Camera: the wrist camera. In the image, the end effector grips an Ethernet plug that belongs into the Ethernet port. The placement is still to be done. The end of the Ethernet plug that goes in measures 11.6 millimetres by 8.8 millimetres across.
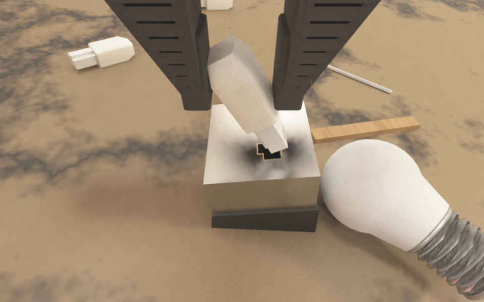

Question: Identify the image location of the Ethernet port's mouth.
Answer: (271, 147)

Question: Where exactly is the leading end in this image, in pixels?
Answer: (278, 139)

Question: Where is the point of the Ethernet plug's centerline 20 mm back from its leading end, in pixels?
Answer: (255, 104)

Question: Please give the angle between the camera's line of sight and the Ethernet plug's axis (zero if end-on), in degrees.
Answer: 46

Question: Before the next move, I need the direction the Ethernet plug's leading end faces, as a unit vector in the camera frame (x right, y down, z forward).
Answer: [0.48, 0.58, 0.66]

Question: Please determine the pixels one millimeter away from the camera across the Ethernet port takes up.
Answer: 1.8

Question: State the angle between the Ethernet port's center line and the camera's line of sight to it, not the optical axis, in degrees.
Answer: 42

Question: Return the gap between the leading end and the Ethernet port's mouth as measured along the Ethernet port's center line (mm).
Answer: 6.2

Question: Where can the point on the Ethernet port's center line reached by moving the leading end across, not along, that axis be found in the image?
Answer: (270, 137)

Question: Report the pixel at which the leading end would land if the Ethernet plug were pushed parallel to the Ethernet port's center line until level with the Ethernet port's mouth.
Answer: (278, 150)

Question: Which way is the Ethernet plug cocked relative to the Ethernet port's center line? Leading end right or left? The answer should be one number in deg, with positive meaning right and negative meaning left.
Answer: 22

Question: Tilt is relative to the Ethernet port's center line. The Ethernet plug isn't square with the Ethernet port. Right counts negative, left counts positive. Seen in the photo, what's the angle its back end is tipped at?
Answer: 22°

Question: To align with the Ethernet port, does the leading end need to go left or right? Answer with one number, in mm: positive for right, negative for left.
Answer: -2.9

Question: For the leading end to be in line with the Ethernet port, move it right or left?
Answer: Left

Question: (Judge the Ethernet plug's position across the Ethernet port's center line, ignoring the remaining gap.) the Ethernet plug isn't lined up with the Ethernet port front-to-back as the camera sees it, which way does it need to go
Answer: back, away from the camera
